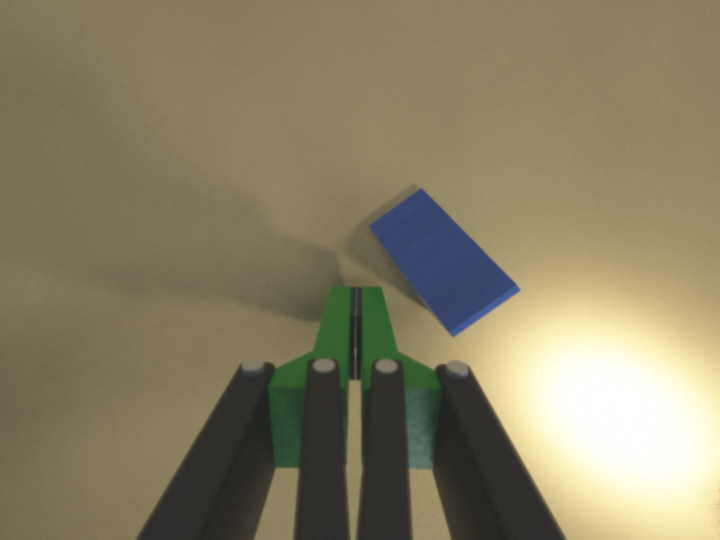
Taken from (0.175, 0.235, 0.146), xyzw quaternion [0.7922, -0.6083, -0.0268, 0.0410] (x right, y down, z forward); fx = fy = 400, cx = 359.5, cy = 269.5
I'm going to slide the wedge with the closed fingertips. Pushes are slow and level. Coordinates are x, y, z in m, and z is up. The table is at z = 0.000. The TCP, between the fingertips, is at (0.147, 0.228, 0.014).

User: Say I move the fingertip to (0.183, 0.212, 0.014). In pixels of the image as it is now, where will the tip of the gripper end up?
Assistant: (430, 225)

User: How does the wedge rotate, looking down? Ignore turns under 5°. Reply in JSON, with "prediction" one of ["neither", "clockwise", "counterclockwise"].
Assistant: {"prediction": "clockwise"}
